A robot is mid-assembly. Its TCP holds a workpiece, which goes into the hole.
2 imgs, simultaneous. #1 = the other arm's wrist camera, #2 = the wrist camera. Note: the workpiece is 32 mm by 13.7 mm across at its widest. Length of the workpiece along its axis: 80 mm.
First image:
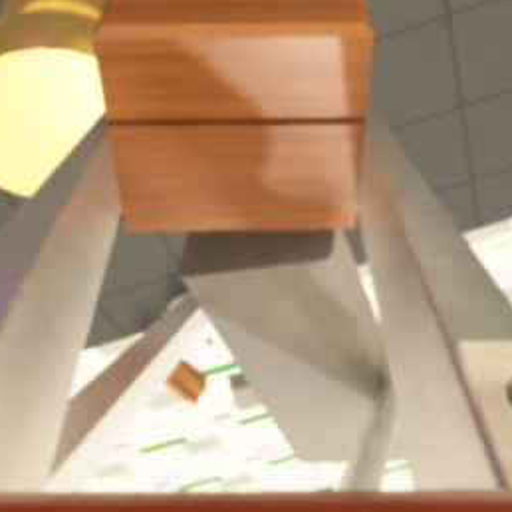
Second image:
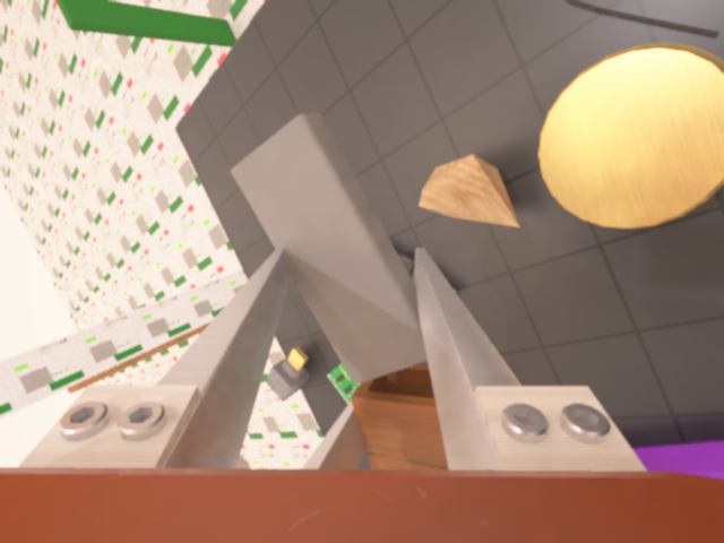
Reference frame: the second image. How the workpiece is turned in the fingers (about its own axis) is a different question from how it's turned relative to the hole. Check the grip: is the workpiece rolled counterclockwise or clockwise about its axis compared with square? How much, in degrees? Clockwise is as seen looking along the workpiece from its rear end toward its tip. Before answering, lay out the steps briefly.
Across its tip, its midline runs from (360, 375) to (441, 346)
Square in the fingers, that would run from (356, 384) to (441, 339)
So it's rolled about 24° clockwise
Answer: clockwise, 24°
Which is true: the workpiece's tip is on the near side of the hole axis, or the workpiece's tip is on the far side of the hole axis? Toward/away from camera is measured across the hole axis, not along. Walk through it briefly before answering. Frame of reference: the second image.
The second image: tip at (398, 362), hole at (417, 382)
The first image: tip at (256, 241), hole at (240, 187)
Let g be the gap along the axis, d the offset away from the second image's camera, and s the offset to the right in the second image
s ≈ -4.5 mm
In the second image it looks 7.6 mm out along the axis: 0.84 g + 0.55 d + 0.01 s = 7.6
In the first image it looks 10.8 mm out along the axis: 0.75 g - 0.56 d - 0.35 s = 10.8
Solving: g = 10.6 mm, d = -2.3 mm
Answer: near side
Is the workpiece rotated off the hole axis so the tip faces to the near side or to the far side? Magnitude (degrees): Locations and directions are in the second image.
near side, 11°
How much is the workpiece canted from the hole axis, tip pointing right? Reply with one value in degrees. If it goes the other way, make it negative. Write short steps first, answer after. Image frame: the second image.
Tip at (398, 362)
50 mm back along its center line: (323, 229)
If it were straight, that would be at (362, 215)
The difference has a component of 43.1 px left
At about 3.26 px/mm, that's 43.1 / 3.26 = 13.2 mm
Its rear end leans asin(13.2 / 50) = 15° that way, so its tip points right
Answer: +15
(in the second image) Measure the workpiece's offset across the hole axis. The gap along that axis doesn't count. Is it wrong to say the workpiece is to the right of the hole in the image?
Yes
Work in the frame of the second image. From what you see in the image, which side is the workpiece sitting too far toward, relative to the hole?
The left
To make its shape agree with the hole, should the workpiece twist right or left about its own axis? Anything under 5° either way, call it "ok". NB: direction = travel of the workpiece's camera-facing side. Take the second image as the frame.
left
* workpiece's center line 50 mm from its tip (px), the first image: (324, 376)
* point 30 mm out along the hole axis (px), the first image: (244, 290)
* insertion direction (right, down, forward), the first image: [-0.01, -0.78, -0.63]
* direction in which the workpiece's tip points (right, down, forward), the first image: [-0.33, -0.72, -0.61]
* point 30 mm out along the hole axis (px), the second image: (398, 303)
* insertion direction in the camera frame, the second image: [0.24, 0.92, 0.30]
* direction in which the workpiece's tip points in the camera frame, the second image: [0.49, 0.87, 0.10]
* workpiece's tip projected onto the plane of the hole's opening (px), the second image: (405, 388)
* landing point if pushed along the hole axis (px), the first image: (255, 202)
